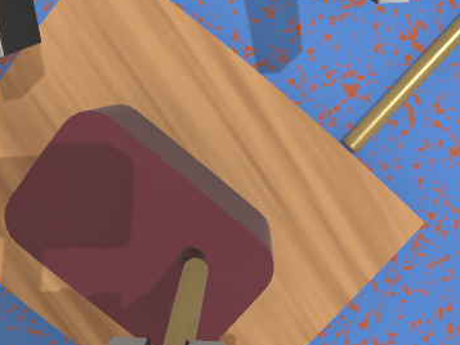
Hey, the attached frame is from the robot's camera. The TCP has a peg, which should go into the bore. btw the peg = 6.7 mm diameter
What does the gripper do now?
Swing the peg's back end 9 degrees towards the camera, pivoting on its leading end. Move the peg 1.9 mm left and 2.0 mm away from the camera. Then slide it straight in.
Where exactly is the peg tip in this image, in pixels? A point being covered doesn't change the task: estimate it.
(196, 268)
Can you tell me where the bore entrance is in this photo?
(191, 260)
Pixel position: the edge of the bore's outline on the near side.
(194, 249)
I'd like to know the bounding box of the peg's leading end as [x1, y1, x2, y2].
[185, 259, 206, 277]
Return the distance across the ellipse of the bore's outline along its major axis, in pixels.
25 px
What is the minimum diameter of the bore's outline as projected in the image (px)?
24 px
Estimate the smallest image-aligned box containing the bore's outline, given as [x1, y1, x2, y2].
[178, 248, 203, 272]
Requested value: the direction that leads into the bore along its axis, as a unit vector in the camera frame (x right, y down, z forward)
[0.03, -0.35, 0.94]
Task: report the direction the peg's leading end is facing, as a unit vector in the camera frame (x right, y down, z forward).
[0.05, -0.49, 0.87]
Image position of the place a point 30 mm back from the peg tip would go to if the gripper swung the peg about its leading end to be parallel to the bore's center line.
(184, 308)
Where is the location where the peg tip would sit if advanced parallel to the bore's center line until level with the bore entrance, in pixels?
(199, 256)
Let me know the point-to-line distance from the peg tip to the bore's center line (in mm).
2.7 mm
